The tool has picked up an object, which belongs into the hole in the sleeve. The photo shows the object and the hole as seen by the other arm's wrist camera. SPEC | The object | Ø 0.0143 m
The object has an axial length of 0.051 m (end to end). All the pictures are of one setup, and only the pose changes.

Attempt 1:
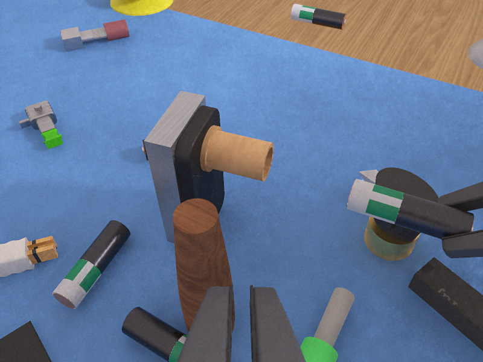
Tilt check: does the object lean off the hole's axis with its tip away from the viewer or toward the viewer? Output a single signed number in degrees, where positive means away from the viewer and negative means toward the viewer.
4.5
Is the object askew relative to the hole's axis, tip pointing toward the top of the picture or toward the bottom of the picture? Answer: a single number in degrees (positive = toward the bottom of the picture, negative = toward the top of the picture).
-3.5
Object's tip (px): (350, 193)
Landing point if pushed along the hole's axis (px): (262, 172)

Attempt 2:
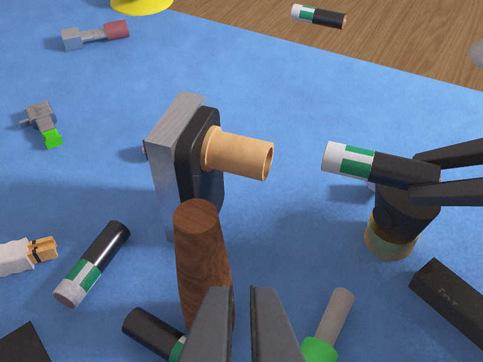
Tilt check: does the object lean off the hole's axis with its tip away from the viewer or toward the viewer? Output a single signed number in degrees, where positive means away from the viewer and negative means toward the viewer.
0.0
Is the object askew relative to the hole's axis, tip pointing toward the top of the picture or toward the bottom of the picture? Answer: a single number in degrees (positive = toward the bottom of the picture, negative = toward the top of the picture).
0.0
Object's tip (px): (324, 155)
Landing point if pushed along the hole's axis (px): (271, 143)

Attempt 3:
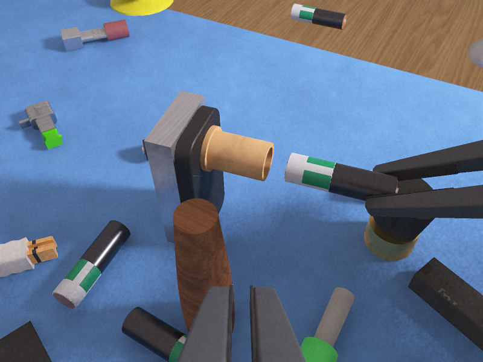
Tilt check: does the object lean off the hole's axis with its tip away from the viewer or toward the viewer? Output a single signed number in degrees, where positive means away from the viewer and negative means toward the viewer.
0.0
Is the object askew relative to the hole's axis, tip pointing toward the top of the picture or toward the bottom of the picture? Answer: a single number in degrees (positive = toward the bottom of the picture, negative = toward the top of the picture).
0.0
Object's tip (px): (288, 166)
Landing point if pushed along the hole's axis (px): (268, 162)

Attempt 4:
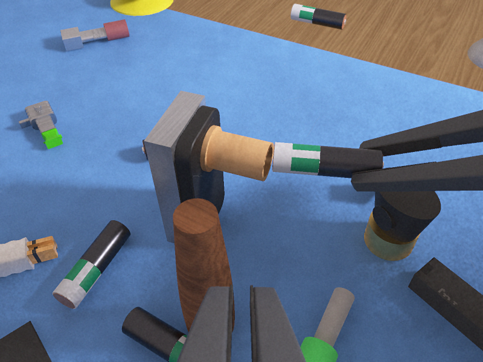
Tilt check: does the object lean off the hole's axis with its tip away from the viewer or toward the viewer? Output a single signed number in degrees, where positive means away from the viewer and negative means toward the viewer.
-9.0
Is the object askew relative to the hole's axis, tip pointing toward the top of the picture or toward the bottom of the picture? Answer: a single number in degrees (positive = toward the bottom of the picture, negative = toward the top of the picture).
8.7
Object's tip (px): (273, 157)
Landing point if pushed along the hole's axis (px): (268, 155)

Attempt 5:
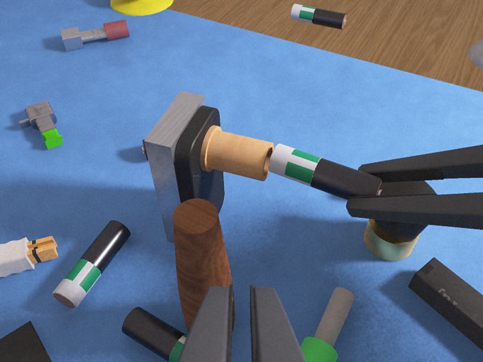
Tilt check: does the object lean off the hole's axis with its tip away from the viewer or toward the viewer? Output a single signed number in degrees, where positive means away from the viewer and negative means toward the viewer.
4.8
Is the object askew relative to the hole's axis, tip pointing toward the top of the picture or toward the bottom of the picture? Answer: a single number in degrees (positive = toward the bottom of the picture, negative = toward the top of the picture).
-6.1
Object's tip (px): (274, 157)
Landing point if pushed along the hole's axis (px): (268, 156)

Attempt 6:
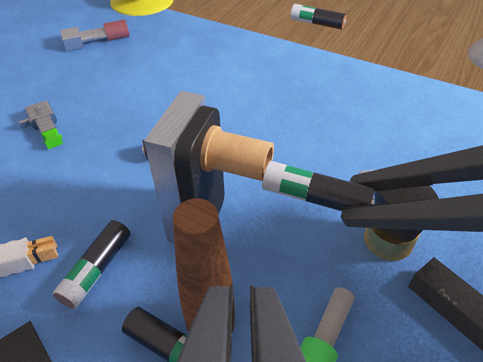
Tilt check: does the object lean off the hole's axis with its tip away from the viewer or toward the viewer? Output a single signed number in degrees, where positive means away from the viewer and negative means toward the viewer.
-1.5
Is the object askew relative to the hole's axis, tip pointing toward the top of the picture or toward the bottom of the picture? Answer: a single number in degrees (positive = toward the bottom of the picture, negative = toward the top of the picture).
-1.4
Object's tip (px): (266, 174)
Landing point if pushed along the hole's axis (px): (264, 174)

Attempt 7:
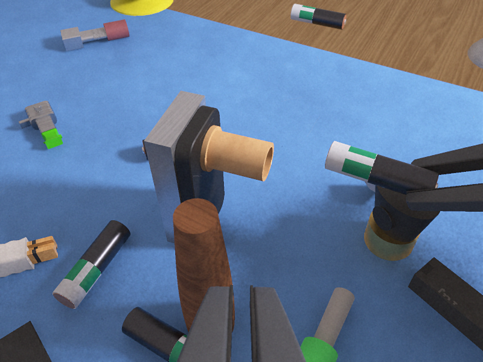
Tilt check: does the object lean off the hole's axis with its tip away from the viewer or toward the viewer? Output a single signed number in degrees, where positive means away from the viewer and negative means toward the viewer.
3.6
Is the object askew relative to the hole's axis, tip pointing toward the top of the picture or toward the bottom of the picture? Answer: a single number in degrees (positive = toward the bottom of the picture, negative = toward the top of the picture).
-4.8
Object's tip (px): (329, 154)
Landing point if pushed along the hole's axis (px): (276, 142)

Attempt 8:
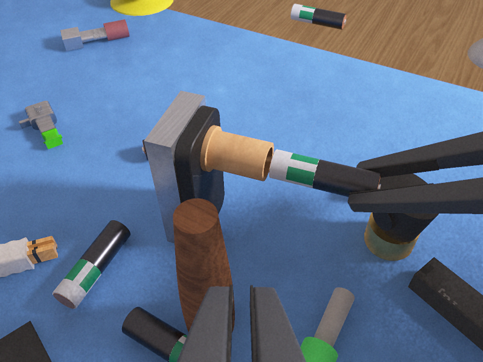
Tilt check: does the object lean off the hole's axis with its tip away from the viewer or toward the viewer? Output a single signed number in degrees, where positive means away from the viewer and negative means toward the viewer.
-0.2
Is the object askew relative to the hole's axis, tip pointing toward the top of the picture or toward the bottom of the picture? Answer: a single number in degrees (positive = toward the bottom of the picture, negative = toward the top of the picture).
0.0
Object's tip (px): (272, 163)
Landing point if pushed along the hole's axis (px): (268, 162)
